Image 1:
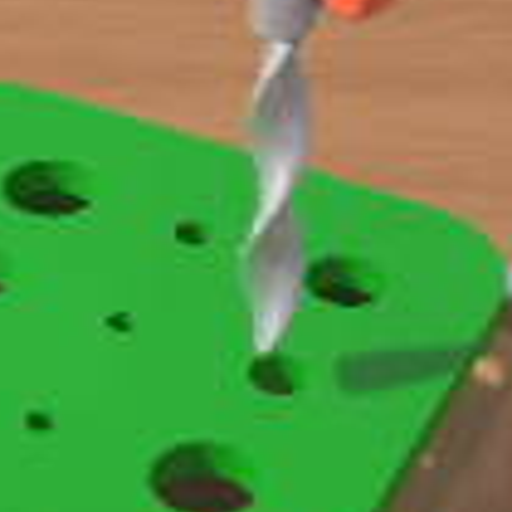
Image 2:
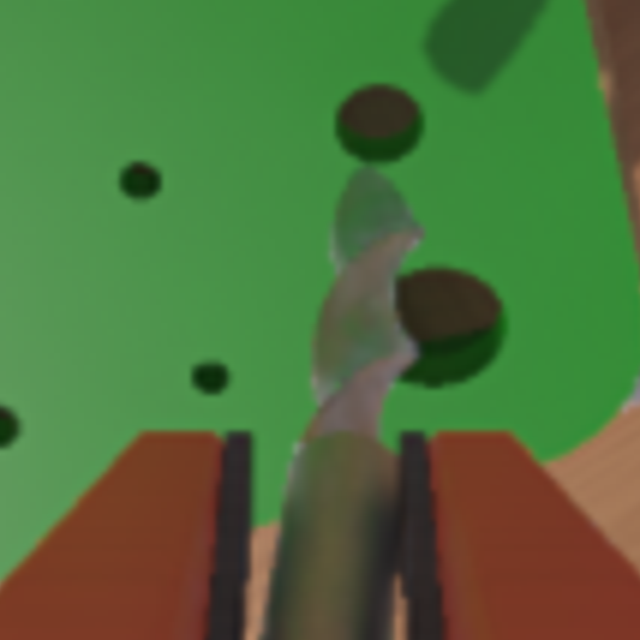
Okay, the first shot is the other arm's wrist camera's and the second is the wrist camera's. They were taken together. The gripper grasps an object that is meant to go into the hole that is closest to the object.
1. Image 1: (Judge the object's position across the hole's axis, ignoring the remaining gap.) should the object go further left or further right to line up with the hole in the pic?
further right
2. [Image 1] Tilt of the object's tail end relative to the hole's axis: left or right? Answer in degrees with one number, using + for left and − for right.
2
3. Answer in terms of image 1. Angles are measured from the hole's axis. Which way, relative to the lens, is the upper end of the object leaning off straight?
Away from the lens
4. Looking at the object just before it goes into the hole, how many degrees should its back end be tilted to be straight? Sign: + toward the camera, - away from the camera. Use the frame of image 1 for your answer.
+5°
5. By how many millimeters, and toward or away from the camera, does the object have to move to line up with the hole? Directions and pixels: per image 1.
2.6 mm away from the camera.
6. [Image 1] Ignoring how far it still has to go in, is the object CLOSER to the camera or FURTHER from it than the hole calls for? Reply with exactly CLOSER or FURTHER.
CLOSER
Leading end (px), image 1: (268, 336)
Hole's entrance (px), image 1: (279, 374)
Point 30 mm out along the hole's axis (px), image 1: (298, 165)
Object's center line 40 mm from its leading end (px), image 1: (281, 21)
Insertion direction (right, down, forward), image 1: [-0.04, 0.77, 0.63]
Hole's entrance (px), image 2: (379, 124)
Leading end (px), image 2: (382, 201)
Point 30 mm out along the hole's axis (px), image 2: (390, 318)
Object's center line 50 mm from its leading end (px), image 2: (333, 583)
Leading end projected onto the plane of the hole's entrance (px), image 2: (380, 157)
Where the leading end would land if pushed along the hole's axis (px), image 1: (264, 387)
